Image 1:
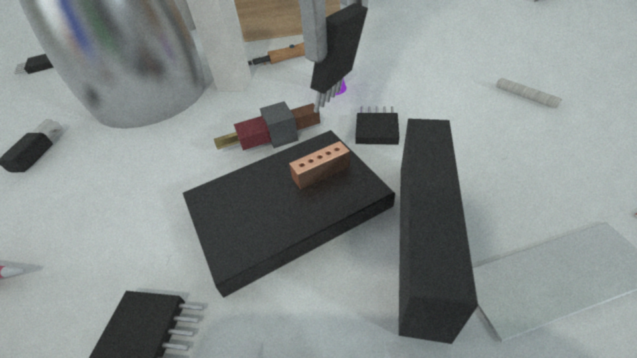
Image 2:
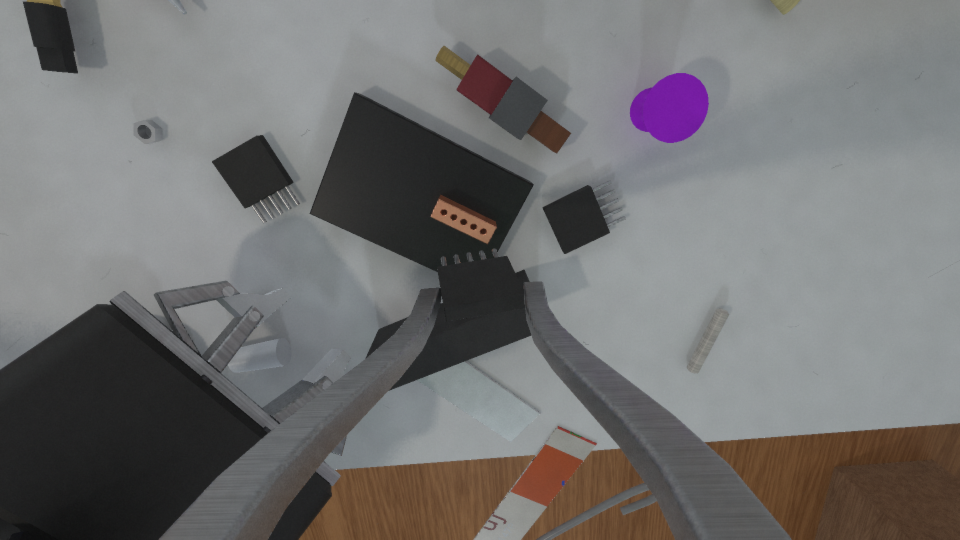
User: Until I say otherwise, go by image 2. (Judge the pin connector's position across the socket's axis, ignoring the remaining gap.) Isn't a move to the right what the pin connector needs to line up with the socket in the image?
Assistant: No
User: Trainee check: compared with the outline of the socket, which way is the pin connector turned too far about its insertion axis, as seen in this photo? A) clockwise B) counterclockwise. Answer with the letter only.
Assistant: B
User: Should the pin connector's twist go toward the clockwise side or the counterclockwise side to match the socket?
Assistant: clockwise
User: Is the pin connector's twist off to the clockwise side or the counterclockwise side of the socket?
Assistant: counterclockwise
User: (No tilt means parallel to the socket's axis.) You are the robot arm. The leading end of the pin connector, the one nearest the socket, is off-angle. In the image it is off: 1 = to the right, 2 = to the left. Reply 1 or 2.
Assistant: 2
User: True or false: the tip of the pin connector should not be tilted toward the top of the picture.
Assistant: True
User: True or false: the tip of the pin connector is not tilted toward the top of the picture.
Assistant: False
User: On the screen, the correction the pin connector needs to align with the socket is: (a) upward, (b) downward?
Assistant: (a) upward
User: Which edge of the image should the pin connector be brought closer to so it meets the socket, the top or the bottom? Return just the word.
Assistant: top
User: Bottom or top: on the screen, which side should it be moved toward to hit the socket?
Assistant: top
